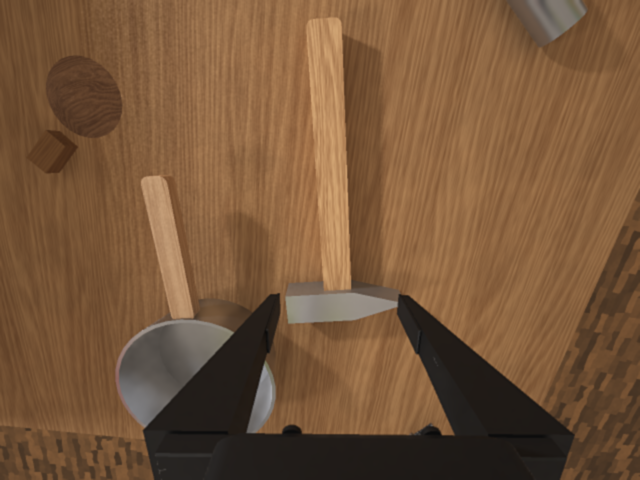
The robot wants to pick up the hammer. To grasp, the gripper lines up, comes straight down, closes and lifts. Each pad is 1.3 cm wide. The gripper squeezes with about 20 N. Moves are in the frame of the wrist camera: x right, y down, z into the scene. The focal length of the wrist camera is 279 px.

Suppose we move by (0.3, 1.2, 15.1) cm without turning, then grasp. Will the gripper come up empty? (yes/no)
yes
